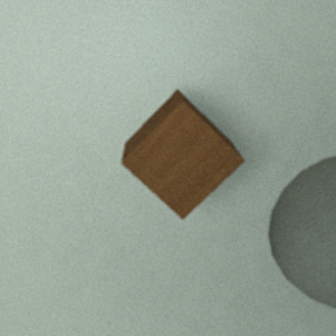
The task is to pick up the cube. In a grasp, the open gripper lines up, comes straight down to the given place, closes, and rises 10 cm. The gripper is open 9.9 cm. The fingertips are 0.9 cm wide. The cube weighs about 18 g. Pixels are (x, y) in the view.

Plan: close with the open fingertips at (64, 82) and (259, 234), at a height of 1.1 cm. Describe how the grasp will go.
It's held firmly, and lifts cleanly.
